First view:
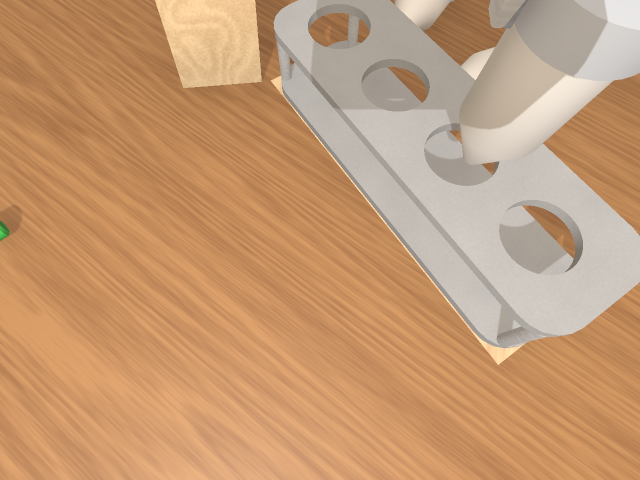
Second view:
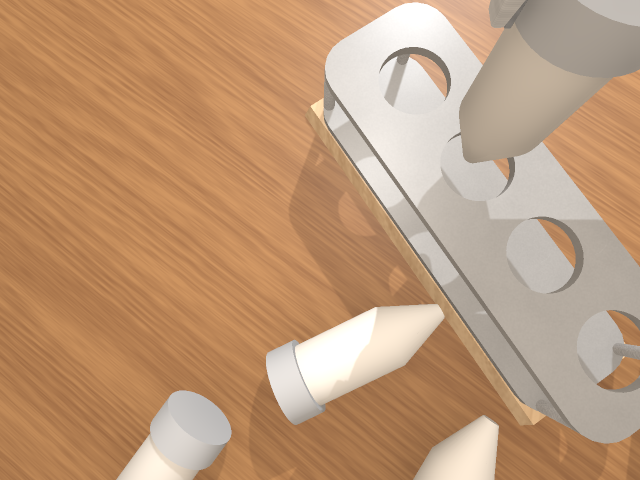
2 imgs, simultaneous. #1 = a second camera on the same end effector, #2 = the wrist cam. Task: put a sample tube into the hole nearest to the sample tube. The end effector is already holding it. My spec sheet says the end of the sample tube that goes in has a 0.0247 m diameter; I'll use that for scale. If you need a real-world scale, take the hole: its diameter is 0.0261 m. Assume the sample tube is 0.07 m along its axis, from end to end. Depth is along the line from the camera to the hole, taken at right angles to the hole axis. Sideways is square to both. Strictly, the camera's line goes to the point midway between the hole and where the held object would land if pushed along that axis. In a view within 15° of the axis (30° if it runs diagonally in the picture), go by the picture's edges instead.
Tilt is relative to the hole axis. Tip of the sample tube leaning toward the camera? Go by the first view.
No
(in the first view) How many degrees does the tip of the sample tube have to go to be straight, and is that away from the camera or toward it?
5.6°, toward the camera
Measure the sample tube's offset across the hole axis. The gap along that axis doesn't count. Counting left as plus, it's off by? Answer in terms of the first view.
-3.7 mm
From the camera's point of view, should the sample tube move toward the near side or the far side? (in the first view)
Toward the far side.
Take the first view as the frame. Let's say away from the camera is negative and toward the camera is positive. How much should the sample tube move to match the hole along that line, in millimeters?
-0.8 mm
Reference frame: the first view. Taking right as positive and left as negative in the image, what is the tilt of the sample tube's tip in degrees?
-4.1°
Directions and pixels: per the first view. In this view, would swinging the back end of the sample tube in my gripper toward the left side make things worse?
No
